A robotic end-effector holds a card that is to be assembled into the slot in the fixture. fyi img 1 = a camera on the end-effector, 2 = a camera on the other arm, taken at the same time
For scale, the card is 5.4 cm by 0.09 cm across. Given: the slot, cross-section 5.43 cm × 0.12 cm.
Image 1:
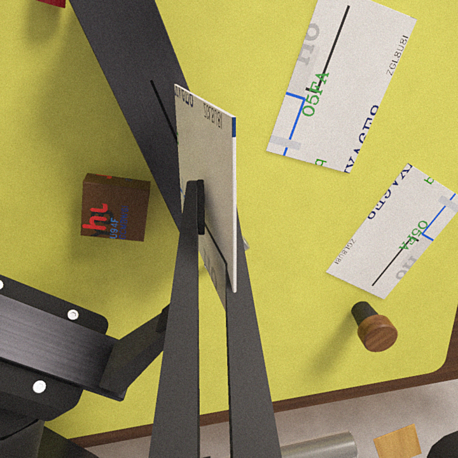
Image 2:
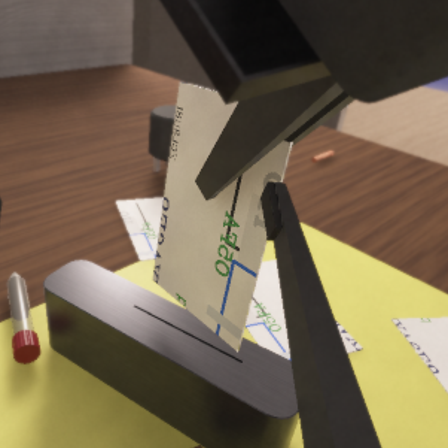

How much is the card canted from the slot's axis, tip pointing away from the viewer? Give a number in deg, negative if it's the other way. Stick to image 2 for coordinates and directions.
-6.8

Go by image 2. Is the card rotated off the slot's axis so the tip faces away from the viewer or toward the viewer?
Toward

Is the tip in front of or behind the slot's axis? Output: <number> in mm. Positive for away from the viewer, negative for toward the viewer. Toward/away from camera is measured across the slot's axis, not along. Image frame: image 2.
-0.9

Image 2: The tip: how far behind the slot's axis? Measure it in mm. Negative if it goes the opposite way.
-0.9

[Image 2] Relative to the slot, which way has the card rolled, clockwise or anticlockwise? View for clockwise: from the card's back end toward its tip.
Clockwise

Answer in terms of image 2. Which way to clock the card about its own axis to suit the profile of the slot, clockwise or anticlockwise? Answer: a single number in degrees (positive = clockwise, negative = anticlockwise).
-19.6

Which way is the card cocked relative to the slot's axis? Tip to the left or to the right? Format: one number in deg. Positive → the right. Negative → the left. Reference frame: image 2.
-3.0

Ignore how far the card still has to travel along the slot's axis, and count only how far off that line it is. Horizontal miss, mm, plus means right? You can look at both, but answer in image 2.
1.7 mm

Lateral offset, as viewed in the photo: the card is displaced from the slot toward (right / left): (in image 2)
Right
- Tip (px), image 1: (179, 152)
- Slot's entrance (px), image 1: (176, 140)
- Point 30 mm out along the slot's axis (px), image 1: (178, 160)
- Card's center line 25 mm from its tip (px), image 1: (189, 167)
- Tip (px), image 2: (191, 312)
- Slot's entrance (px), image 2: (184, 332)
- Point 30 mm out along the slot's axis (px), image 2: (191, 275)
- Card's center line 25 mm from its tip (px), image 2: (201, 258)
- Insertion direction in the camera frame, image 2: [-0.05, 0.85, 0.53]
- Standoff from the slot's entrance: 12.3 mm
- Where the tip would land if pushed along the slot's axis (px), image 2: (188, 334)
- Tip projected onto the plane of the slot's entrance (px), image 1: (178, 144)
